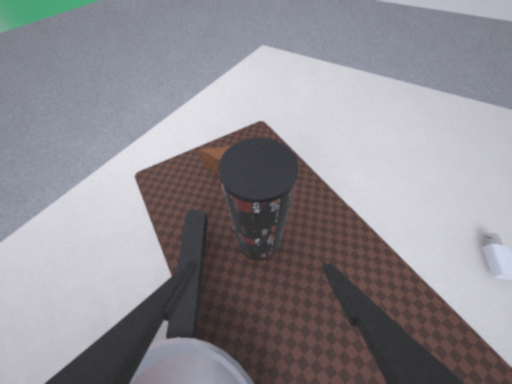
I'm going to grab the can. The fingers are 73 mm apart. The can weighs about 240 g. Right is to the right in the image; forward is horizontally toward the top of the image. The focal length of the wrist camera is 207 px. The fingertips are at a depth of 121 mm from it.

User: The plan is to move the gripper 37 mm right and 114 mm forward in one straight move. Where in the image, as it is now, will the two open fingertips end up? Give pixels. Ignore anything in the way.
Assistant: (259, 132) and (342, 133)

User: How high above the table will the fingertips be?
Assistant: 114 mm

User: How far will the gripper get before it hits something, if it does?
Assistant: About 45 mm

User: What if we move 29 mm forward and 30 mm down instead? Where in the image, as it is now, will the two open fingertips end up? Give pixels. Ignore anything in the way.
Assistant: (213, 235) and (306, 237)

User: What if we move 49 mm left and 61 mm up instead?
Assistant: (15, 219) and (224, 222)
